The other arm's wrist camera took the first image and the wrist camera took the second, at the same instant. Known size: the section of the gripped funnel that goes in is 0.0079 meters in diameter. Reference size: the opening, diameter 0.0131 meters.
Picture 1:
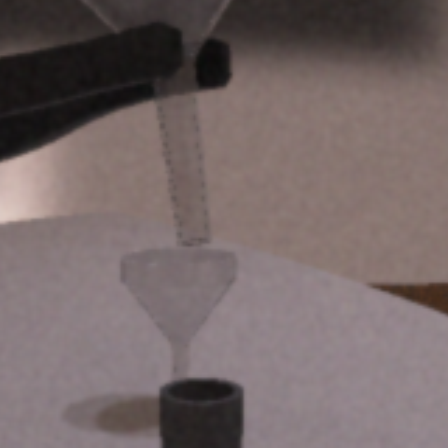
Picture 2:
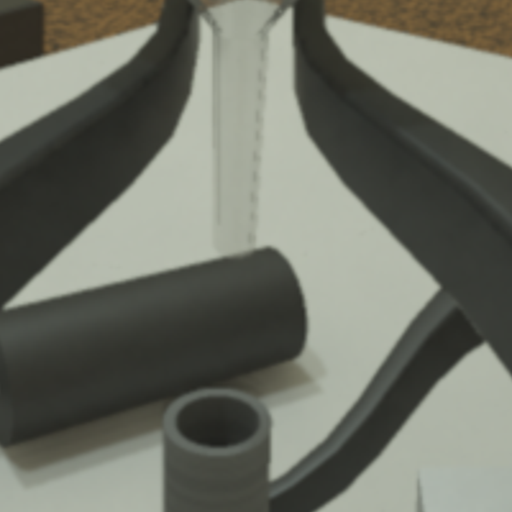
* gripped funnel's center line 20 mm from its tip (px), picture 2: (237, 125)
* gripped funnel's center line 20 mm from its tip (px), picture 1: (182, 138)
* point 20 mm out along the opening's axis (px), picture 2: (220, 302)
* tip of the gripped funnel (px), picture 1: (195, 244)
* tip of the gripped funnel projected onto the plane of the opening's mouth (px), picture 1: (196, 392)
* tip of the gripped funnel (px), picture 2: (234, 244)
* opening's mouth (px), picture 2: (217, 420)
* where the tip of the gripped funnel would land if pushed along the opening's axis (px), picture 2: (229, 421)
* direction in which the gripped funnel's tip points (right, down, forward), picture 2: [-0.04, 0.93, 0.36]
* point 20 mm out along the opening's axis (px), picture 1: (200, 291)
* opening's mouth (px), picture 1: (201, 390)
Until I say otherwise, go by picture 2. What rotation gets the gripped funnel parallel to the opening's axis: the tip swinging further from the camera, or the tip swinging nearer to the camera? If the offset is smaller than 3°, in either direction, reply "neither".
nearer
